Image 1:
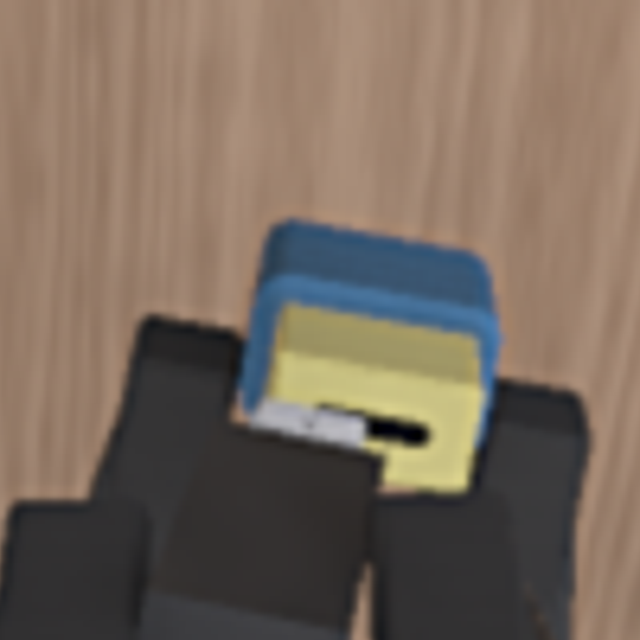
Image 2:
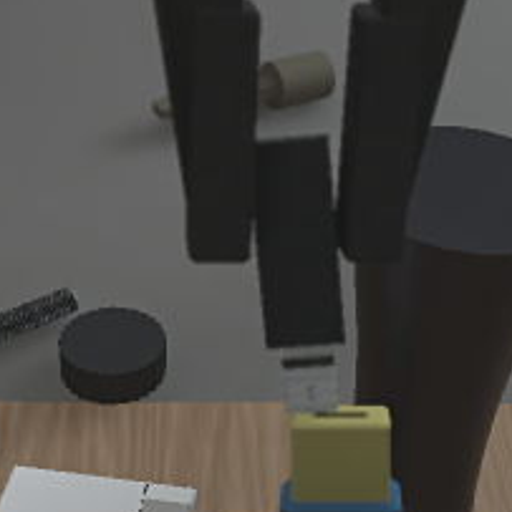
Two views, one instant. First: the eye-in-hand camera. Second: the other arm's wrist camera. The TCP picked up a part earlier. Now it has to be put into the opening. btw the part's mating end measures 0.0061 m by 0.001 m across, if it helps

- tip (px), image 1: (311, 415)
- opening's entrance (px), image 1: (370, 426)
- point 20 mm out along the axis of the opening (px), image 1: (373, 564)
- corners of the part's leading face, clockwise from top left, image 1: (259, 395), (366, 418), (363, 434), (256, 412)
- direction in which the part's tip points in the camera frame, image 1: [0.11, -0.17, 0.98]
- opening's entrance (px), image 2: (340, 414)
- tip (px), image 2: (312, 411)
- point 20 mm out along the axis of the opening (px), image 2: (340, 250)
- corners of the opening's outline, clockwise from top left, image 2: (312, 412), (368, 412), (368, 417), (312, 417)
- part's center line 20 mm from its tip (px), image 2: (297, 248)
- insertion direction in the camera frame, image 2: [0.00, 0.97, 0.26]
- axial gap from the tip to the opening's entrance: 0.4 mm
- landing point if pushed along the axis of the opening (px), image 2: (312, 414)
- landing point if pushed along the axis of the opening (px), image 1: (311, 413)
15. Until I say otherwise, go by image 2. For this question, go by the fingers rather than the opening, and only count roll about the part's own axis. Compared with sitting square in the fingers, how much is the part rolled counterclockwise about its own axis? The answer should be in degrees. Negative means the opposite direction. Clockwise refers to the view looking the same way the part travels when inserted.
-11
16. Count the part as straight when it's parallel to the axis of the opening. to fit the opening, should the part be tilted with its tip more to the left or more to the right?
left
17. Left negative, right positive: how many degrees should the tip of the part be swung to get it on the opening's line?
-5°
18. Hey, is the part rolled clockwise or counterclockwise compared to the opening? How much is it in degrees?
0°
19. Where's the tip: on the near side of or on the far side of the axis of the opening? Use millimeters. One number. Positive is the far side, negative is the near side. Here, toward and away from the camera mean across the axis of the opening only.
0.2
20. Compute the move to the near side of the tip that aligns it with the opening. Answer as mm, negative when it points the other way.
0.2
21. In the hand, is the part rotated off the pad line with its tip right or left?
right
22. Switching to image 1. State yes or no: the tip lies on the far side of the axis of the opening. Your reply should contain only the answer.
no
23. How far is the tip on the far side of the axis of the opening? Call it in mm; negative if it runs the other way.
-0.7
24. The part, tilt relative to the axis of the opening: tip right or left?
right
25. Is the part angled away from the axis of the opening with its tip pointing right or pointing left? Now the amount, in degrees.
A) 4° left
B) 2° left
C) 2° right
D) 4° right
D
